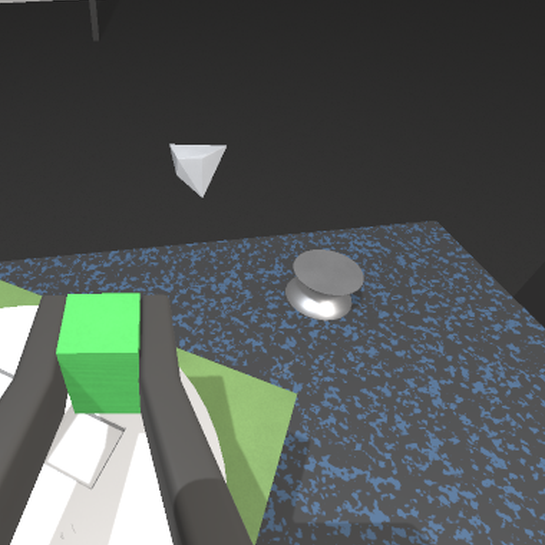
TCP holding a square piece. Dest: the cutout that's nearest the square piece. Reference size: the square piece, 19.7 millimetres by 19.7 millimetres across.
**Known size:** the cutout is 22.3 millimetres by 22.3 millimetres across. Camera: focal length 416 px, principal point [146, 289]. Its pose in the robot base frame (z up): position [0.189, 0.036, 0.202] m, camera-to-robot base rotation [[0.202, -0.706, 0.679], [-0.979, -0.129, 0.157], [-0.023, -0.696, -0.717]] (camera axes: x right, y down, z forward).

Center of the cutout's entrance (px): [80, 441]
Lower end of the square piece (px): [110, 384]
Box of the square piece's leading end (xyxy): [74, 357, 143, 413]
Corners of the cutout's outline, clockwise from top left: [71, 402], [124, 427], [91, 487], [34, 456]
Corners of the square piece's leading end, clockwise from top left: [82, 357], [143, 357], [142, 413], [74, 413]
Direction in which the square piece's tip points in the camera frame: [0.03, 0.70, 0.71]
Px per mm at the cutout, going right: 3.0
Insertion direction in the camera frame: [0.02, 0.70, 0.72]
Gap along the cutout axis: 25.9 mm
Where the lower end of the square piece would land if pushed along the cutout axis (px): [117, 423]
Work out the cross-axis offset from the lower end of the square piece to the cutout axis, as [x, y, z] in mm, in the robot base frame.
[-8.9, 10.6, 0.0]
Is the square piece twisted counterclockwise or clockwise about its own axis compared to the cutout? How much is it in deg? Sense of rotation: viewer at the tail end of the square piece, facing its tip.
26° counterclockwise
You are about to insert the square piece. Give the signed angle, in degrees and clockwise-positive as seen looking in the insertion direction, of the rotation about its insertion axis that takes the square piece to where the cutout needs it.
+26°
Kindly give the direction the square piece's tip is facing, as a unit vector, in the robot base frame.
[0.00, -0.01, -1.00]
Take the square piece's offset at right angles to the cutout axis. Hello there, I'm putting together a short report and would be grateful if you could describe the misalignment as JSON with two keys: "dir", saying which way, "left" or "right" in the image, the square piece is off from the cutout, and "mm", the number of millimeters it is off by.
{"dir": "right", "mm": 13.5}
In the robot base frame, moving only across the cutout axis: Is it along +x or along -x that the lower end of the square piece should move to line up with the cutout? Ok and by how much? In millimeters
8.9 mm -x
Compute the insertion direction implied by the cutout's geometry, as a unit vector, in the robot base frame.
[0.00, 0.00, -1.00]
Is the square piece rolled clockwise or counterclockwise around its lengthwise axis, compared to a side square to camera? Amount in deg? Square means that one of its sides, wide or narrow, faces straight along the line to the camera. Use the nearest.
12° clockwise
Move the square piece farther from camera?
No
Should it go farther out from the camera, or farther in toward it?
Farther in toward the camera, 2.8 mm.
